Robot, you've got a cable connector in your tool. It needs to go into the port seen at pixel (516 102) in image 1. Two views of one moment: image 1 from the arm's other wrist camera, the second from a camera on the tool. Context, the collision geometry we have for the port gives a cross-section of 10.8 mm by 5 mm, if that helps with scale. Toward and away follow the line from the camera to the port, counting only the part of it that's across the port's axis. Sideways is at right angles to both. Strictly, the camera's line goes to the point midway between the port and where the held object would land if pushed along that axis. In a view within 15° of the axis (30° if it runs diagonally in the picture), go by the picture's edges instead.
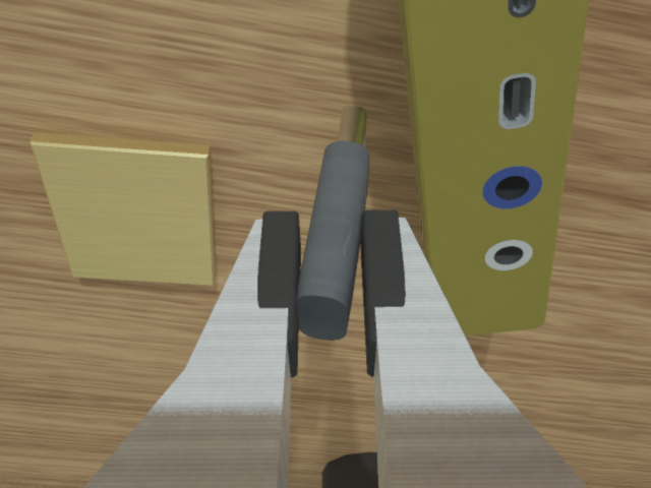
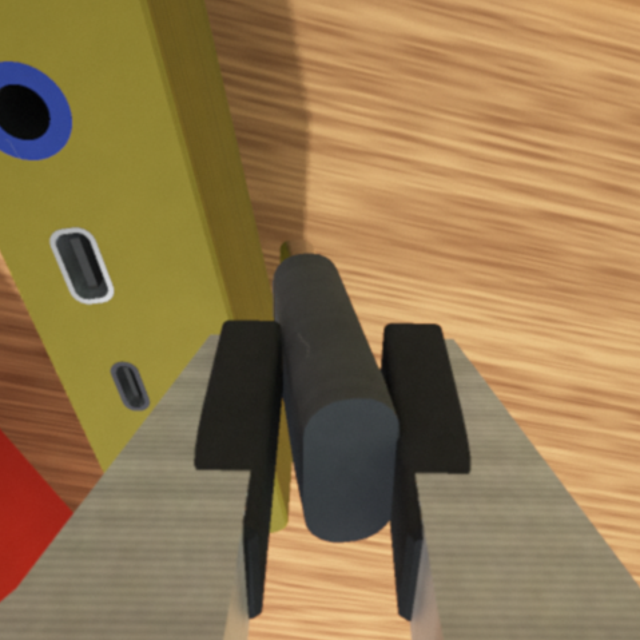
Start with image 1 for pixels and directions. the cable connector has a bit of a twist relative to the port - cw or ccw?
cw
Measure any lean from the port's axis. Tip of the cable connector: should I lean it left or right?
Left.
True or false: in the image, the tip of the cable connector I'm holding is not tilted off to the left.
True
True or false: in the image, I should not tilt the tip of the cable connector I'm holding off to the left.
False
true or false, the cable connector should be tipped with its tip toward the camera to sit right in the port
false
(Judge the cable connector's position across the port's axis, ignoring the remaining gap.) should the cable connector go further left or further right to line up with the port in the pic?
further right
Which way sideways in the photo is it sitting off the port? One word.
left
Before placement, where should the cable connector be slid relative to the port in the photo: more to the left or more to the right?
It should be slid more to the right.
